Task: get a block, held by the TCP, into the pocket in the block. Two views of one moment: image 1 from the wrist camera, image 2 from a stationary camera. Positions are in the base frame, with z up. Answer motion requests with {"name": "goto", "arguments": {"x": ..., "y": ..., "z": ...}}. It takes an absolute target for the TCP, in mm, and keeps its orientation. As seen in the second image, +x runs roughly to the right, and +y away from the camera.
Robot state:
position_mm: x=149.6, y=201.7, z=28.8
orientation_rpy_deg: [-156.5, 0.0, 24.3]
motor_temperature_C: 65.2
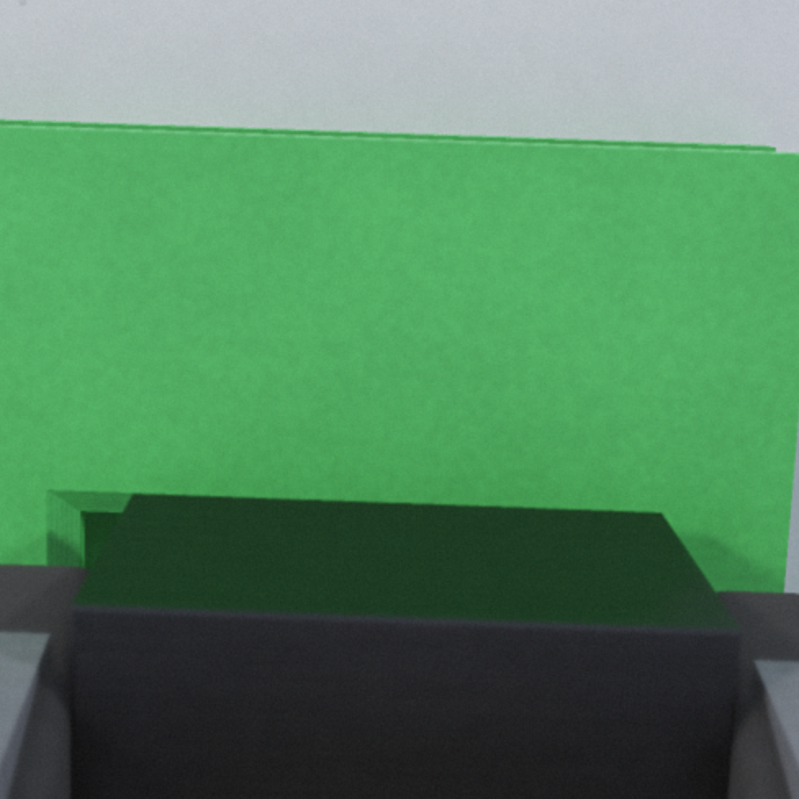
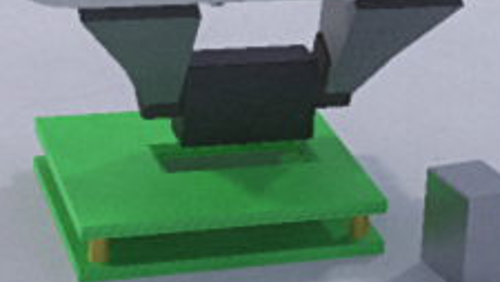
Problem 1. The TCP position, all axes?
x=149.6, y=201.7, z=28.8
